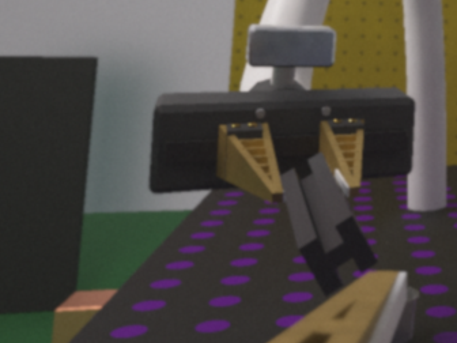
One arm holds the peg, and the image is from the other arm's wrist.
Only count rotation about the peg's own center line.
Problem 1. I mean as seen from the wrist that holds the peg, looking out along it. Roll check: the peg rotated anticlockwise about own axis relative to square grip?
No
